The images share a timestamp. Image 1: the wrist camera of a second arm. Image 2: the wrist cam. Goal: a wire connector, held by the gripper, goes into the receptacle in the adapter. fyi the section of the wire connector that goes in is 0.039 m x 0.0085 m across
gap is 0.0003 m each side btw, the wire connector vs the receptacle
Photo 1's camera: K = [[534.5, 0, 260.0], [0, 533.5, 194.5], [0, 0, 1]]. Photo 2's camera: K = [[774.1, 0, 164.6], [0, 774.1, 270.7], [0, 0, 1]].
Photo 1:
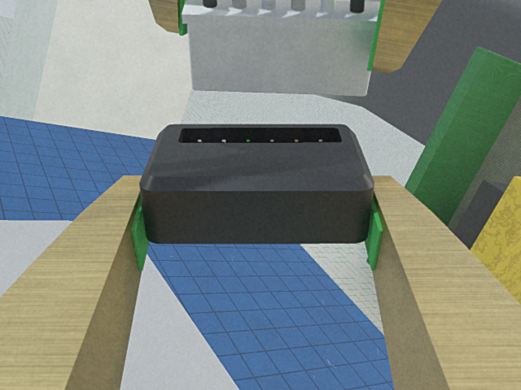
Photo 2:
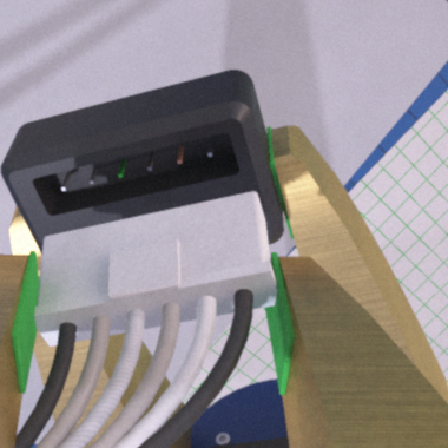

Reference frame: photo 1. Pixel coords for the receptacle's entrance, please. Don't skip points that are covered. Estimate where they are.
(260, 135)

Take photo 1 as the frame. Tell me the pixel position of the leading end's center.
(279, 83)

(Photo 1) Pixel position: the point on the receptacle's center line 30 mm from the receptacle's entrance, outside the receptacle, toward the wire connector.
(260, 9)

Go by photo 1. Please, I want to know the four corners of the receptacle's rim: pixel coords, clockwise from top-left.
(182, 127), (337, 127), (342, 142), (177, 142)

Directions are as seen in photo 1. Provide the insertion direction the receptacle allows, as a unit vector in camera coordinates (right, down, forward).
[0.00, 0.86, 0.51]

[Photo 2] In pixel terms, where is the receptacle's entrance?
(134, 176)

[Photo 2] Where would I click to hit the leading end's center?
(153, 228)

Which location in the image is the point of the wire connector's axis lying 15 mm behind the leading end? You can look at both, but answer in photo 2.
(153, 296)

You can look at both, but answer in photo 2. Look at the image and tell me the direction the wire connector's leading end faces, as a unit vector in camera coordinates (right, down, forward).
[-0.01, -0.78, 0.63]

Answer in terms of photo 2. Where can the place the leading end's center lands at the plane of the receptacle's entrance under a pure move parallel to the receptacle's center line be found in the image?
(160, 186)

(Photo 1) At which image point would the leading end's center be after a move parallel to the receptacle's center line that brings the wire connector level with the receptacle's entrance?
(277, 140)

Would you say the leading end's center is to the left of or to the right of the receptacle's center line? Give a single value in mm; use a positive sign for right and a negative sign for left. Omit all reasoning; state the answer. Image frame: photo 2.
5.4

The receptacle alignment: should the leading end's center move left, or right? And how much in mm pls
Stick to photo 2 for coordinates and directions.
Left, 5.4 mm

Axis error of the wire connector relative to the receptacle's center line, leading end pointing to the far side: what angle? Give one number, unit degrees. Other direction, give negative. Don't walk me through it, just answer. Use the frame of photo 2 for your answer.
-11.4

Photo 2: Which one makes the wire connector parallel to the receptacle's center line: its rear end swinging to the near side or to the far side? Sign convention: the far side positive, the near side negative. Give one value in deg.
-11.4

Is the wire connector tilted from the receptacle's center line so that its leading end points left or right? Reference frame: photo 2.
Left

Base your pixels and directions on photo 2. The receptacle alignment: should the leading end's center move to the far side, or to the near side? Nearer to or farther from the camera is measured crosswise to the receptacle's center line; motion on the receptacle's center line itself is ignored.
Near side

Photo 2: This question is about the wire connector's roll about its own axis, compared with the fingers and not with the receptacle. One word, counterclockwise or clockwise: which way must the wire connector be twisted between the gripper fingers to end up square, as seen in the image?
clockwise

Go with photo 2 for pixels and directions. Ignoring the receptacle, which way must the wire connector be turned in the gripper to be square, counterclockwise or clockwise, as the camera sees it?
It must be turned clockwise in the gripper.

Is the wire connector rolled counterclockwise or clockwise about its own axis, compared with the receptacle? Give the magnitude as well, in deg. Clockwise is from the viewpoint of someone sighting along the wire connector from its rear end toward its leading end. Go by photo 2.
Clockwise, 1.4 degrees

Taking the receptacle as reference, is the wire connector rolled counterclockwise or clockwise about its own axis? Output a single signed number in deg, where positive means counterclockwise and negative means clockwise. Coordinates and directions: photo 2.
-1.4
